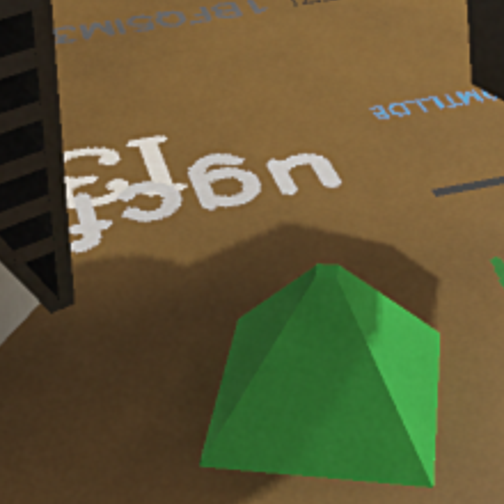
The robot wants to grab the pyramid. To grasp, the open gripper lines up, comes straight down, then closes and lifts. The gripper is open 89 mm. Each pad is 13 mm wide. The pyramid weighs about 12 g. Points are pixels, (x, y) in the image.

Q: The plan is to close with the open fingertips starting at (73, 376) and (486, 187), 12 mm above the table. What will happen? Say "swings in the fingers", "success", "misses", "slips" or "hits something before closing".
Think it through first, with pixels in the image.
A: Way in: clear.
The fingers overlap it by 5 mm from their tips.
They meet a corner or a slope.
That's too steep for friction to hold.
Answer: slips
